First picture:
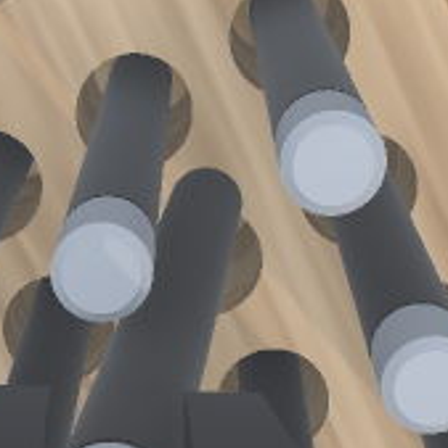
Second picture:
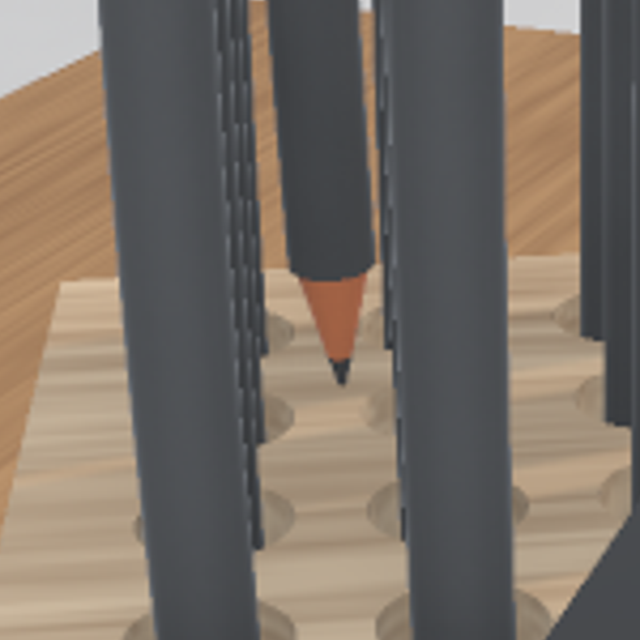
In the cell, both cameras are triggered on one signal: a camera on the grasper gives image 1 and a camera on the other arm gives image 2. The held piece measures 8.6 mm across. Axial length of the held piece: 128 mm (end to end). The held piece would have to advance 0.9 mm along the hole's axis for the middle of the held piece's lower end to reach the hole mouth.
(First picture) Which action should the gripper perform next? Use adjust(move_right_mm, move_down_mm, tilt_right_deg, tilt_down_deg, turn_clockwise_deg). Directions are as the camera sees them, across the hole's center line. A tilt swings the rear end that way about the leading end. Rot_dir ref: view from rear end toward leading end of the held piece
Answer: adjust(-0.5, 10.2, 4, 0, 0)
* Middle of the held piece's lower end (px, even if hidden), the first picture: [212, 182]
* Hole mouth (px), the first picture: [205, 261]
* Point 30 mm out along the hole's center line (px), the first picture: [205, 322]
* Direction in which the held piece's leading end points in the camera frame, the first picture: [0.17, -0.37, 0.91]
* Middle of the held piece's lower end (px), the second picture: [342, 383]
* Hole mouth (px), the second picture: [434, 408]
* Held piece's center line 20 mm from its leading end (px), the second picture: [326, 196]
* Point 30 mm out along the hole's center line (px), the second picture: [425, 111]
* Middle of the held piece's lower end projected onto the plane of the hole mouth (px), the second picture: [342, 391]
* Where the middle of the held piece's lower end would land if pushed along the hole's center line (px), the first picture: [212, 181]
